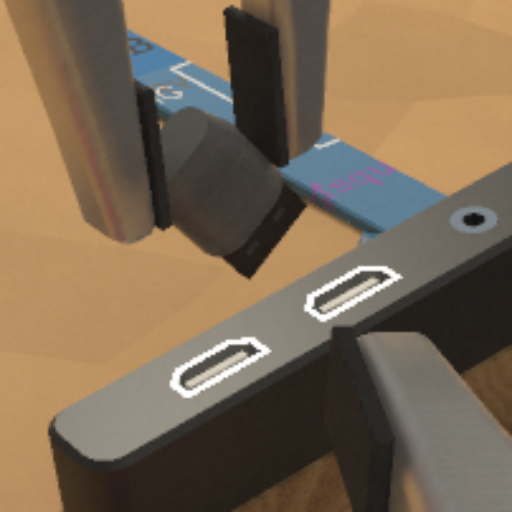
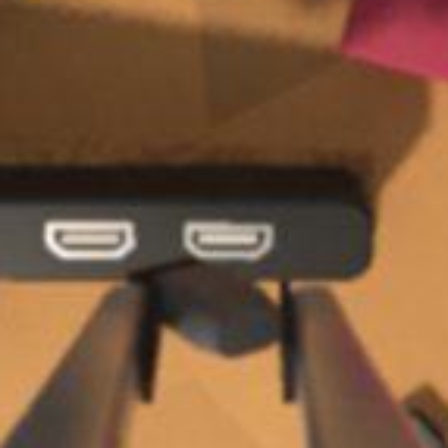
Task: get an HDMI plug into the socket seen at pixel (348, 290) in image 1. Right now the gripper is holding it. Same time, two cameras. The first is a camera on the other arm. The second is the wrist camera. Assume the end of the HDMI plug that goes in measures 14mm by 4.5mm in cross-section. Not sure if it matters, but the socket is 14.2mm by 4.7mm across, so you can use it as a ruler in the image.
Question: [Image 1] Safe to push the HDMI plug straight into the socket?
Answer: Not yet. Swing the HDMI plug's tail end 24.8 degrees to the right and 22.6 degrees further from the camera, pivoting on its tip. Shift the HDMI plug 11.3 mm to the right and 9.7 mm further from the camera. Then push it straight in.
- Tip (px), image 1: (269, 237)
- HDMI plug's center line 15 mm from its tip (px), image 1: (220, 191)
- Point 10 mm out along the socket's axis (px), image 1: (345, 238)
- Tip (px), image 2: (161, 275)
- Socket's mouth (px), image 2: (90, 240)
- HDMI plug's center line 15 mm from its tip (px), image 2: (205, 303)
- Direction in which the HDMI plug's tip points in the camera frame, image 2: [-0.55, -0.33, 0.77]
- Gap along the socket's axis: 18.4 mm
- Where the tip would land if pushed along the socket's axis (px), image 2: (167, 236)
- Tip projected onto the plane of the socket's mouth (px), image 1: (278, 334)
